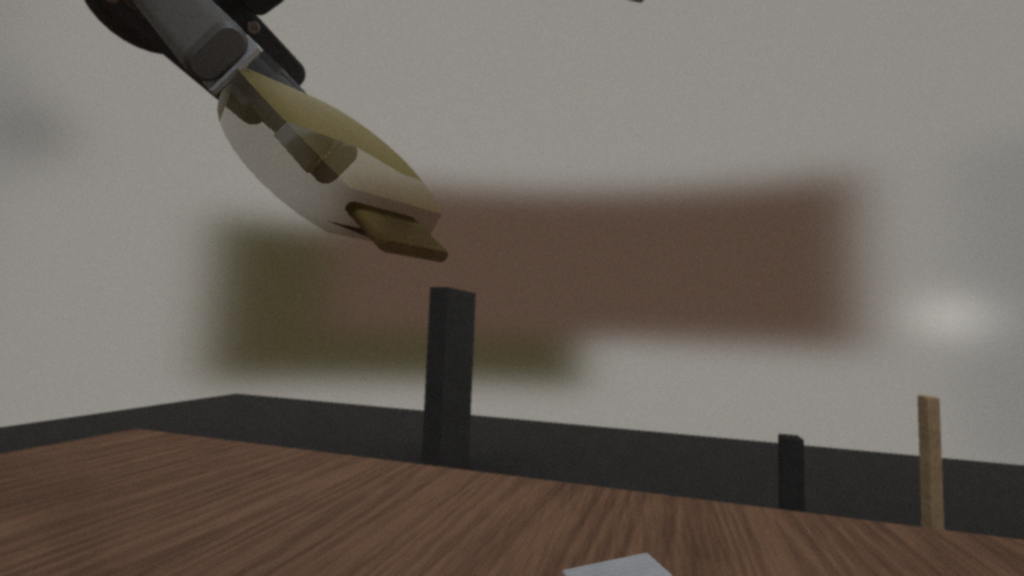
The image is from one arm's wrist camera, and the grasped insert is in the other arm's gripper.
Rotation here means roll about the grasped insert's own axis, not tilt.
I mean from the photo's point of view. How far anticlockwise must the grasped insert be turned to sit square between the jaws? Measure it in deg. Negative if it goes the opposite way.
-22
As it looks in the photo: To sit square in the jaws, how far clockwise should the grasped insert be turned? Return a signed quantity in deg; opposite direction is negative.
22
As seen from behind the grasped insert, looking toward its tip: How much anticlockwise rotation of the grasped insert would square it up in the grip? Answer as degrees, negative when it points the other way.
22
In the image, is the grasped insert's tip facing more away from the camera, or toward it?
toward
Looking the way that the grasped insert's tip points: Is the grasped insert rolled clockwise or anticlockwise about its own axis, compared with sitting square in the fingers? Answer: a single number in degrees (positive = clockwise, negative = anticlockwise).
22
